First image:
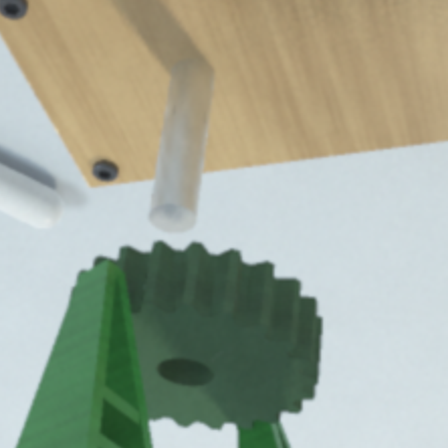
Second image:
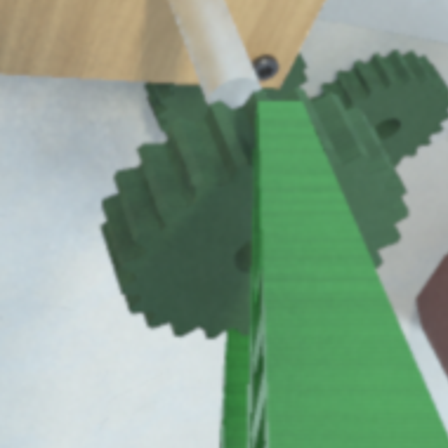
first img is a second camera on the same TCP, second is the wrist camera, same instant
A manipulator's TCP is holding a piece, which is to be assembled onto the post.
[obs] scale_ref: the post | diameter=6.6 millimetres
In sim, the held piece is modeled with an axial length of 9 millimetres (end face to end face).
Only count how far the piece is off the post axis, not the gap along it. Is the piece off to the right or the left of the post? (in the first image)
It's off to the right.

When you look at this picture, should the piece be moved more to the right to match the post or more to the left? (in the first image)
left

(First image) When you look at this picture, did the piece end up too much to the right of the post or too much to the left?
right

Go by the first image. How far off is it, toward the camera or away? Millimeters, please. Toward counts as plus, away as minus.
+1.1 mm
